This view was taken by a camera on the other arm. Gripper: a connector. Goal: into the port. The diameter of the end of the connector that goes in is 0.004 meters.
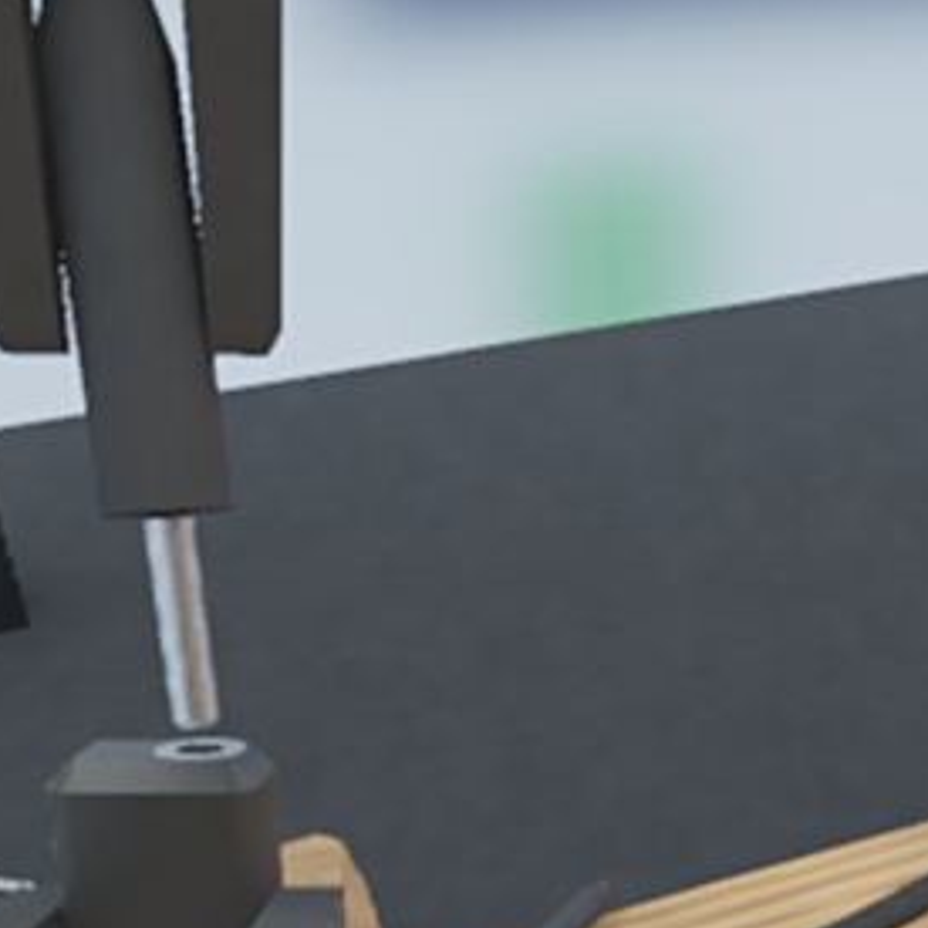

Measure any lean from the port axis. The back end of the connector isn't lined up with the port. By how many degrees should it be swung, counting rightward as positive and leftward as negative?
+2.5°

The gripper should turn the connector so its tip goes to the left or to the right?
So the tip goes to the left.

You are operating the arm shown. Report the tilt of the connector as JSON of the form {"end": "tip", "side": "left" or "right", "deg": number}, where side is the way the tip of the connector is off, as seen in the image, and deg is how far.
{"end": "tip", "side": "right", "deg": 2.5}

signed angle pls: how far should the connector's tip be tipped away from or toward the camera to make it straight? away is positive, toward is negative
+6.5°

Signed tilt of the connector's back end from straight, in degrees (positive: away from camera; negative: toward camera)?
+6.5°

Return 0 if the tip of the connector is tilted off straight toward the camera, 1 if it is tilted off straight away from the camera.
0
